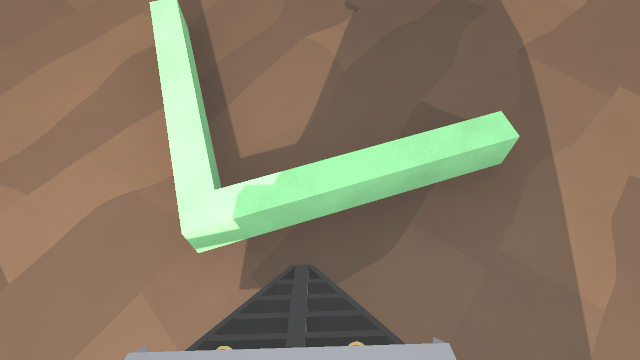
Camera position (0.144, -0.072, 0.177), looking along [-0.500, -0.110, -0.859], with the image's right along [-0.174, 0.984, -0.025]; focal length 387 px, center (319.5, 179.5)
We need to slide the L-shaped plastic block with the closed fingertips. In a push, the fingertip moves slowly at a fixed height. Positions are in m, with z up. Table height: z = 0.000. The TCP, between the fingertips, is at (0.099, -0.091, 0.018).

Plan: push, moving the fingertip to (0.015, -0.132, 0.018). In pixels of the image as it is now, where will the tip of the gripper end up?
(258, 111)

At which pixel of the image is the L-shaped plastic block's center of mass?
(265, 136)

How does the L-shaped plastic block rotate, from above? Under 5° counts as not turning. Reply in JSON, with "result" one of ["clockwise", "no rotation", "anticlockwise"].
{"result": "no rotation"}
